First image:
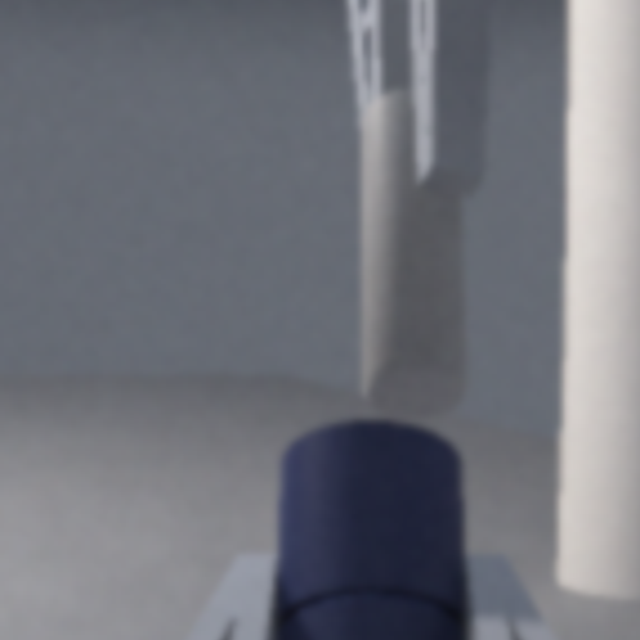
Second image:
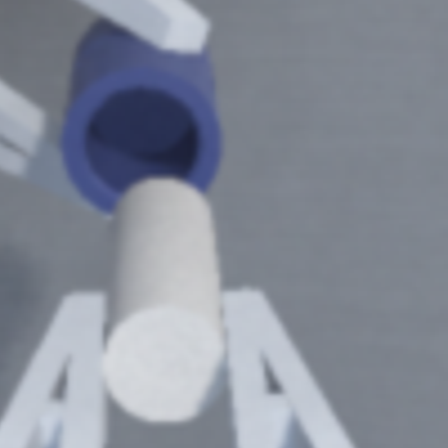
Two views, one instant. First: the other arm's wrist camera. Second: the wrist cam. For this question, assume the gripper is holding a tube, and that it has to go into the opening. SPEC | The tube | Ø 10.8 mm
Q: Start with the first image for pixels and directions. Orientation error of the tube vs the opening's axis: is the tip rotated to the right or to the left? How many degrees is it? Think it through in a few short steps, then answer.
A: Tip at (415, 394)
30 mm back along its center line: (411, 164)
If it were straight, that would be at (411, 164)
The difference has a component of 0.0 px to the left
At about 9.08 px/mm, that's 0.0 / 9.08 = 0.0 mm
Its back end leans asin(0.0 / 30) = 0° that way
So: 0 deg
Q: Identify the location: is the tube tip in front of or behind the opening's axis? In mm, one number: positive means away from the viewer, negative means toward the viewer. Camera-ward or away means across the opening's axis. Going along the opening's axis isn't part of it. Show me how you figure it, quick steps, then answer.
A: The first image: tip at (415, 394), opening at (371, 468)
The second image: tip at (161, 224), opening at (141, 145)
Let g be the gap along the axis, d the offset away from the first image's camera, and s the offset to the right in the first image
s ≈ 4.4 mm
In the first image it looks 7.4 mm out along the axis: 0.86 g - 0.51 d + 0.01 s = 7.4
In the second image it looks 2.1 mm across the axis (right is positive): 0.95 d - 0.31 s = 2.1
Solving: g = 10.7 mm, d = 3.6 mm
So: 3.6
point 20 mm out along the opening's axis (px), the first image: (371, 299)
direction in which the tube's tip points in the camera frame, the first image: [0.00, 0.84, -0.54]
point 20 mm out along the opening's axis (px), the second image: (141, 205)
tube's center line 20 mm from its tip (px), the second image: (163, 295)
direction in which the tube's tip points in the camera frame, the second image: [0.03, -0.29, 0.96]
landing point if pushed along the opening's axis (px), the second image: (160, 191)
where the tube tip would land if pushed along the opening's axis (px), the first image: (416, 487)
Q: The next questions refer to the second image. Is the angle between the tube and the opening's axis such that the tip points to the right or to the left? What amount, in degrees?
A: 0 deg
